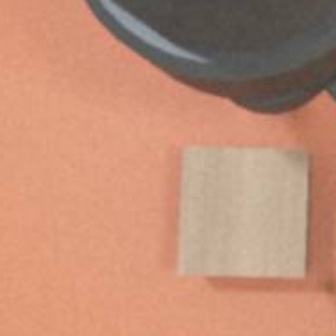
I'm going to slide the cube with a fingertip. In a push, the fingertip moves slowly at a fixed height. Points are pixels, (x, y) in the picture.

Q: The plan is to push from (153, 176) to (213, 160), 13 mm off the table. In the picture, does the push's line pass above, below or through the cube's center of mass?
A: Above it

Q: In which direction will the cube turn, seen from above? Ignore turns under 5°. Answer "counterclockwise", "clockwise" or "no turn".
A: clockwise
